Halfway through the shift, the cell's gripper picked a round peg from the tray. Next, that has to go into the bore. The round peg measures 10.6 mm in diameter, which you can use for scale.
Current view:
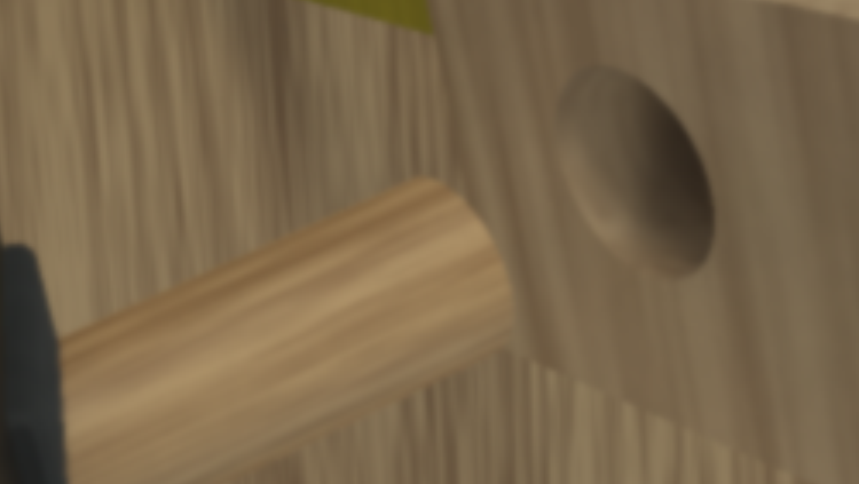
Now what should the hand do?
It's lined up and straight, so push it straight in.
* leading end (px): [452, 266]
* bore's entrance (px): [632, 173]
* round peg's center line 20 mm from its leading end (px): [146, 409]
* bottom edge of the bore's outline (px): [685, 278]
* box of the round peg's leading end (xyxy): [394, 177, 513, 354]
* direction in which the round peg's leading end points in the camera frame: [0.87, -0.36, 0.34]
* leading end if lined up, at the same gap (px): [443, 262]
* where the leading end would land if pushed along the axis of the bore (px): [641, 177]
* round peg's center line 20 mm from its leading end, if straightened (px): [148, 409]
